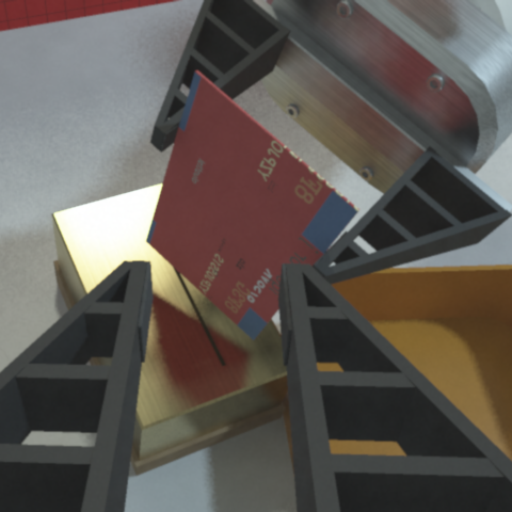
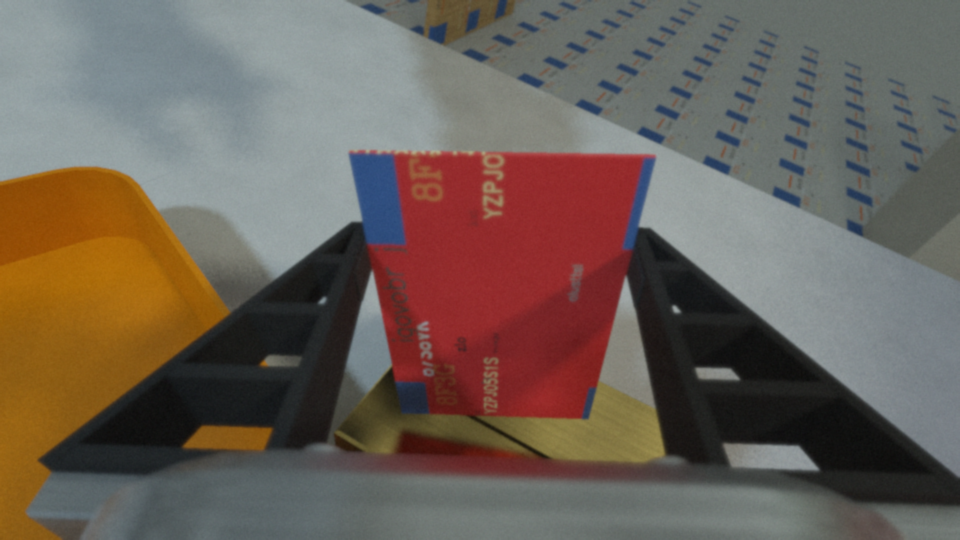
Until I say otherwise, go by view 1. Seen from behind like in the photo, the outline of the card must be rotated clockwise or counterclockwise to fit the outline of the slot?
clockwise

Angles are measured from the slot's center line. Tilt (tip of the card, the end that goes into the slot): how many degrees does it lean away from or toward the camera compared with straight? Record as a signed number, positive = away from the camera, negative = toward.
4°

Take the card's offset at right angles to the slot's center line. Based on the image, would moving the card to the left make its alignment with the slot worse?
No

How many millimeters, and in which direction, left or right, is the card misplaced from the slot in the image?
1.1 mm, right

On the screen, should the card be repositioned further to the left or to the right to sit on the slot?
It should be repositioned further to the left.

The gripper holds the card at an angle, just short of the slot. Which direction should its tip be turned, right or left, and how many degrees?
Right, 7 degrees

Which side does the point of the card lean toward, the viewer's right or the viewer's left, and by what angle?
The viewer's left, 7°

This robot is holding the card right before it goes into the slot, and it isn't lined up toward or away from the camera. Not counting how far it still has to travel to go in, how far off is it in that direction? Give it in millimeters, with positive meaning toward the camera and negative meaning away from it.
-1.0 mm

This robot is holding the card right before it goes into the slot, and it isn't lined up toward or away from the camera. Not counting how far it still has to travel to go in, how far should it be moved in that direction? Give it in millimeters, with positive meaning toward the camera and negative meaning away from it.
+1.0 mm
